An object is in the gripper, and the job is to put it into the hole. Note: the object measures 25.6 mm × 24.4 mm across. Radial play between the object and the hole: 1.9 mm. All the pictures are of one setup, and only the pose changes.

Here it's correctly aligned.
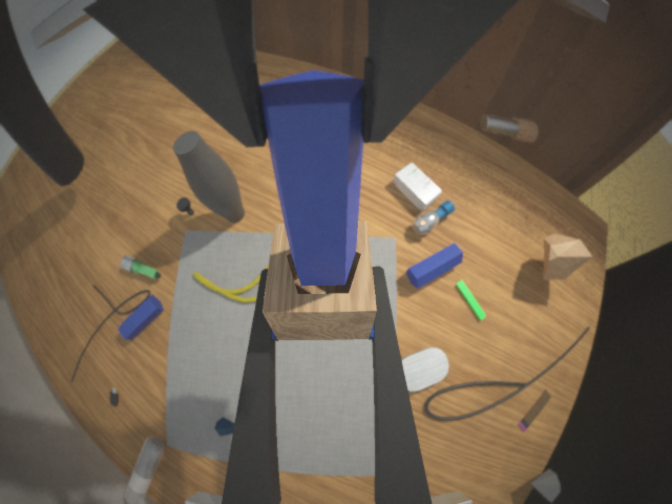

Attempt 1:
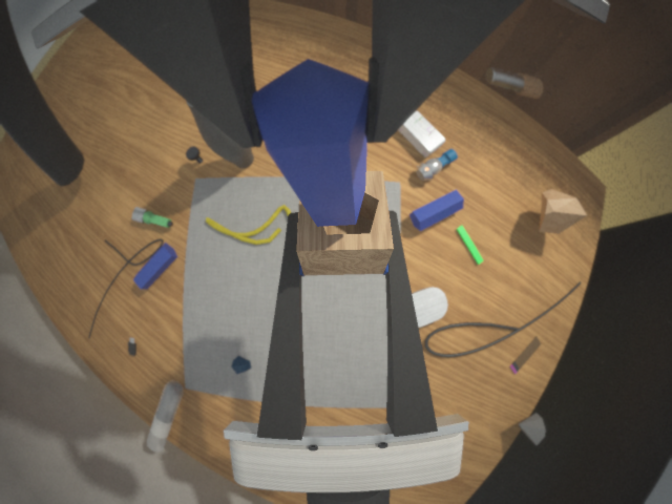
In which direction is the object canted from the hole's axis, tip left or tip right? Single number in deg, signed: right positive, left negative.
4
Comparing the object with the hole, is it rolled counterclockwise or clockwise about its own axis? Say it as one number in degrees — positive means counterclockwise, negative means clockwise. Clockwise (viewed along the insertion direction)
0
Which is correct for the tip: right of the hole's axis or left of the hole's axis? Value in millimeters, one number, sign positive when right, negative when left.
-5.1
